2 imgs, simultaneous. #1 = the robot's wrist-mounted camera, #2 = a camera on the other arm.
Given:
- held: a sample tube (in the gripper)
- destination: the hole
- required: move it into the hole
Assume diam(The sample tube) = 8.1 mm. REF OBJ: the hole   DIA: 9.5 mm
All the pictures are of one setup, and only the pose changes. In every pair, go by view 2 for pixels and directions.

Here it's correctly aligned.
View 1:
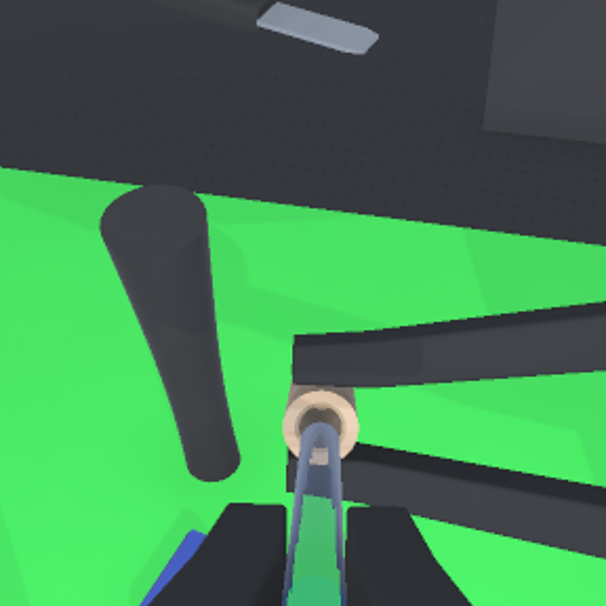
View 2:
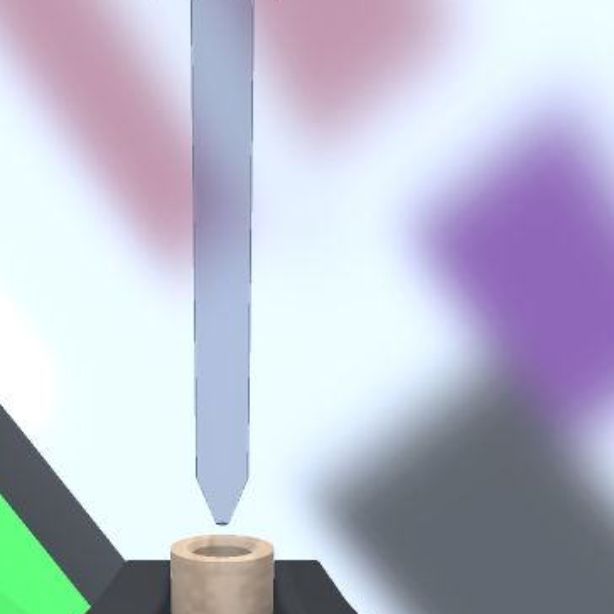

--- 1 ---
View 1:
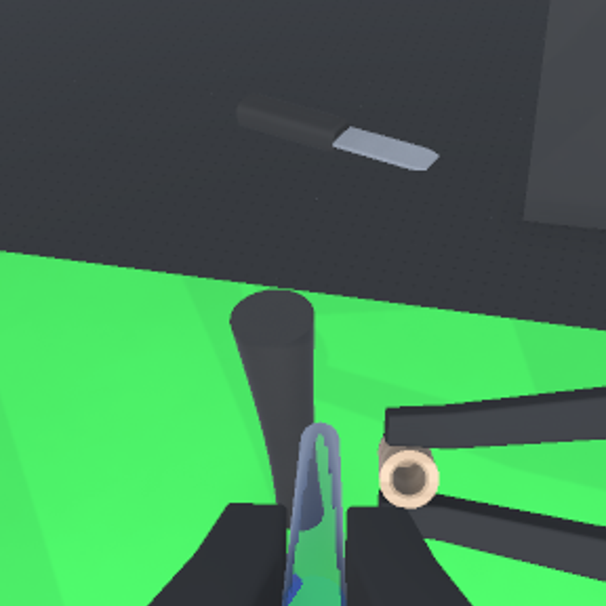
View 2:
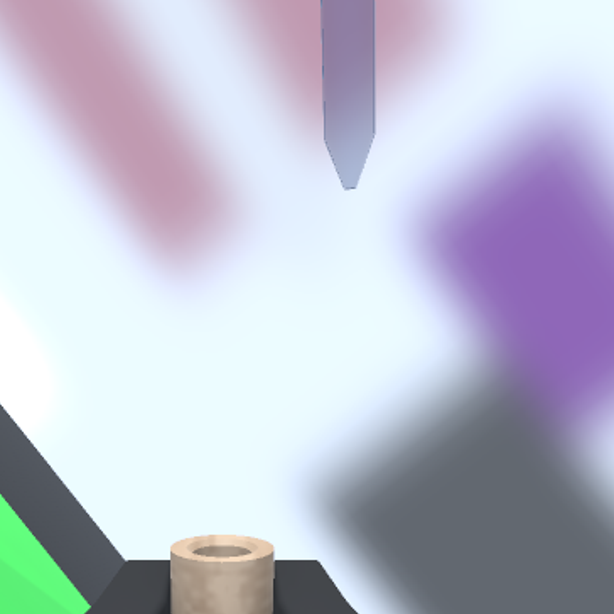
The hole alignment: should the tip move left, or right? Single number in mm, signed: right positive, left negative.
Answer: -19.1
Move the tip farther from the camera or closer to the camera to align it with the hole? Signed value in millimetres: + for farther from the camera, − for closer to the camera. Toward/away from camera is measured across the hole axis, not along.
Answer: -24.9
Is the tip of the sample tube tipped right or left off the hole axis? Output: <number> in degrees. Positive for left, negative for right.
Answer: -4
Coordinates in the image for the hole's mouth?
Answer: (222, 547)
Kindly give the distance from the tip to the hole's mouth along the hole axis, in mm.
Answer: 55.0 mm

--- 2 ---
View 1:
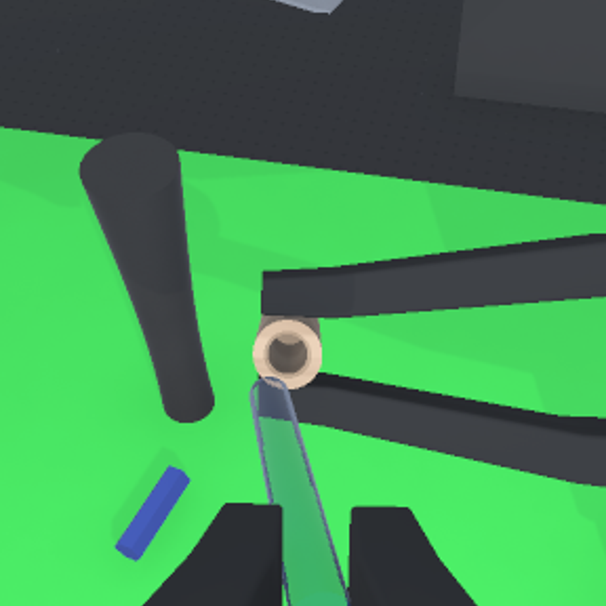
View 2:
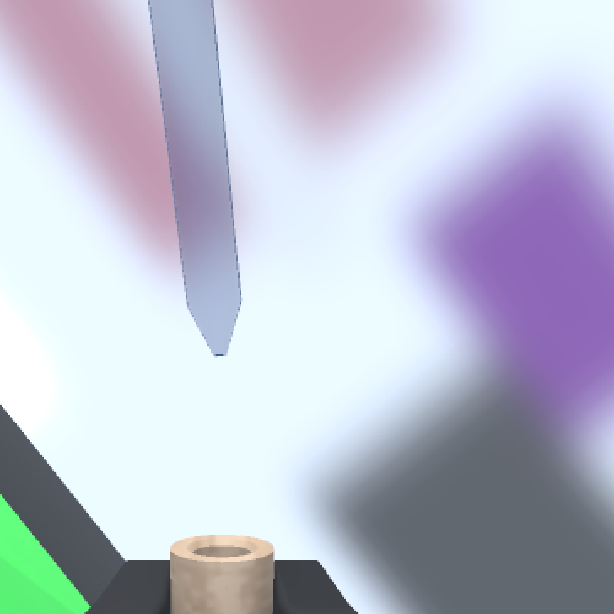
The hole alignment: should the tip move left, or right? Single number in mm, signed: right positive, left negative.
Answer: 0.3
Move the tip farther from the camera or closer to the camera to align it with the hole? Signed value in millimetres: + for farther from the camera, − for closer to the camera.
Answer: -4.1
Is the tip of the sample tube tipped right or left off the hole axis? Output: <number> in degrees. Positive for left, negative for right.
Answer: -7
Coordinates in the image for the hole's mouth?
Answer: (222, 547)
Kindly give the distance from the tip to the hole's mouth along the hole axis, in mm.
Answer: 29.1 mm

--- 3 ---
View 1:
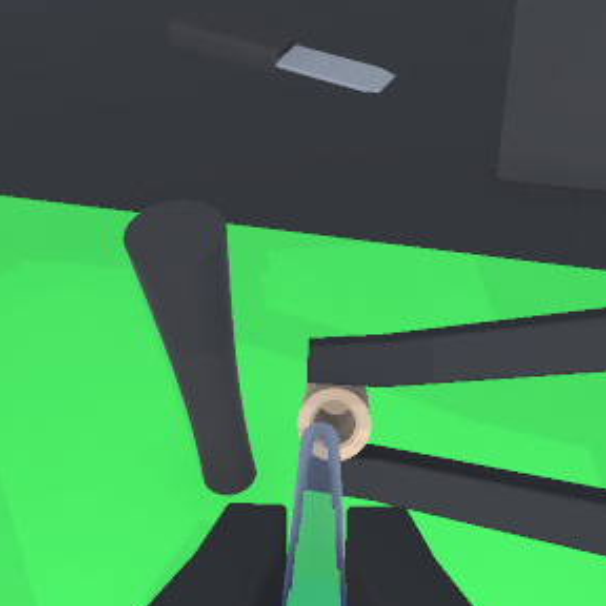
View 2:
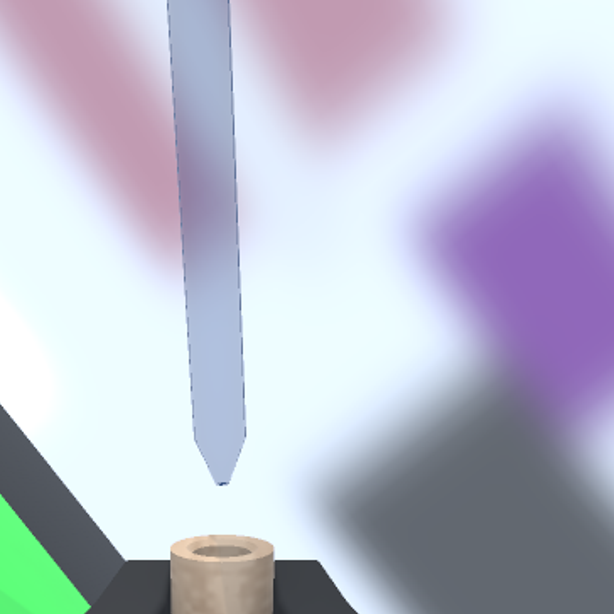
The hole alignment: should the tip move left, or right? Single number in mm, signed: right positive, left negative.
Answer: 0.0
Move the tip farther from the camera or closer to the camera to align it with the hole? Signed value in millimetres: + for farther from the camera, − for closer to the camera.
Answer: -2.9
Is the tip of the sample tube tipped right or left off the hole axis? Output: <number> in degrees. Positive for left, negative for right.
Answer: -3
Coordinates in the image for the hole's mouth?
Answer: (222, 547)
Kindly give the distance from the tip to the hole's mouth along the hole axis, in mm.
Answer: 9.6 mm

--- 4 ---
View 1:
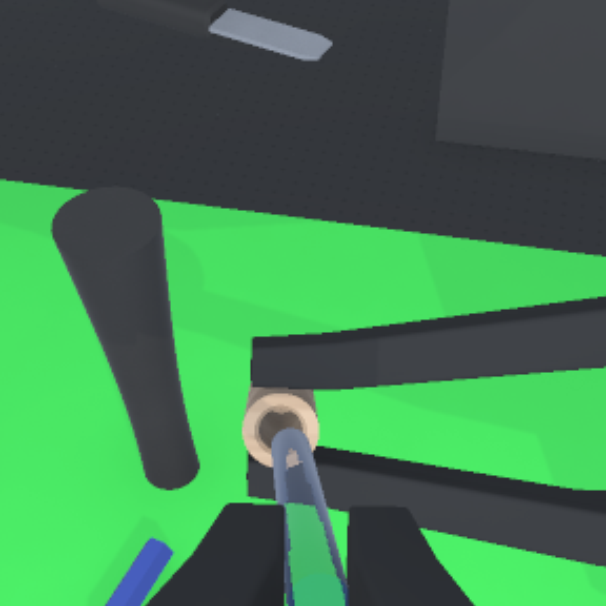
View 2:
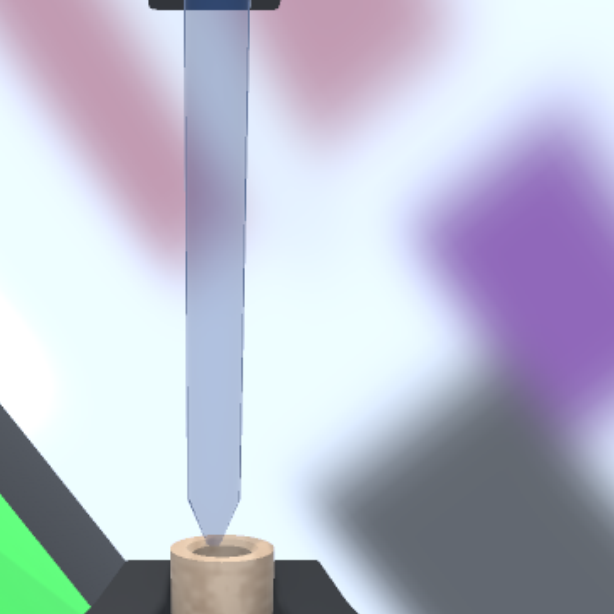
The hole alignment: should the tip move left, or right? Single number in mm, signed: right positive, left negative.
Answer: 1.4
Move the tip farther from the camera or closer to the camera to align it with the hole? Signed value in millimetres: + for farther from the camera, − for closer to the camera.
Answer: 1.8
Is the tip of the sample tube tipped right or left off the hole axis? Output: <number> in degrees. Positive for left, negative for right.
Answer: 1
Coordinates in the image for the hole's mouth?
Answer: (222, 547)
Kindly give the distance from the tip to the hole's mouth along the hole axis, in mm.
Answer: 1.0 mm

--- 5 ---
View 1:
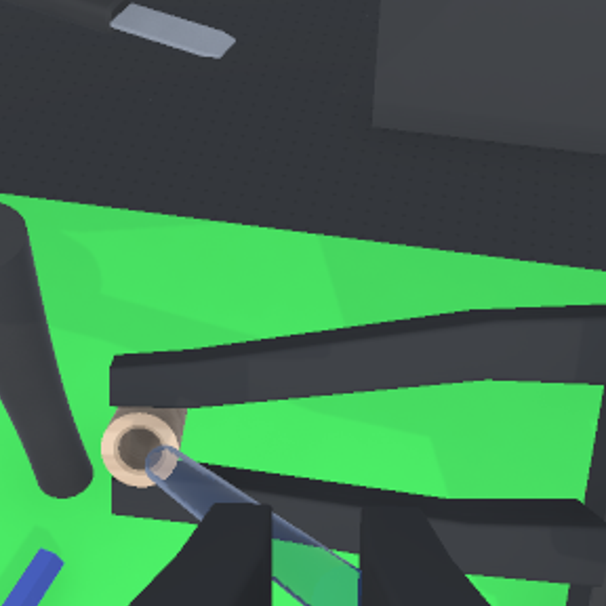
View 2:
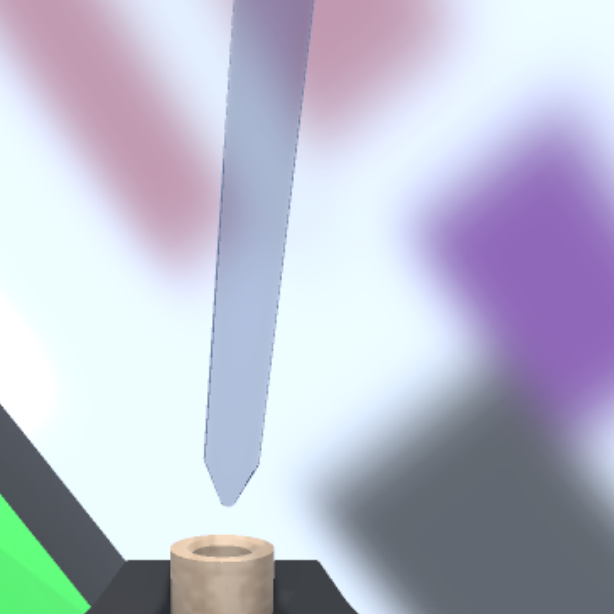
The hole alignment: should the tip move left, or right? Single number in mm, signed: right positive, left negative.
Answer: -0.8
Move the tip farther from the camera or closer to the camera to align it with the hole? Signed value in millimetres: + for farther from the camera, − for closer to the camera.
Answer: 3.7
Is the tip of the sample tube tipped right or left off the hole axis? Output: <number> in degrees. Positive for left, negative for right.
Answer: 4
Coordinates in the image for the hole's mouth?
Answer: (222, 547)
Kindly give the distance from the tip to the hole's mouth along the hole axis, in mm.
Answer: 7.9 mm
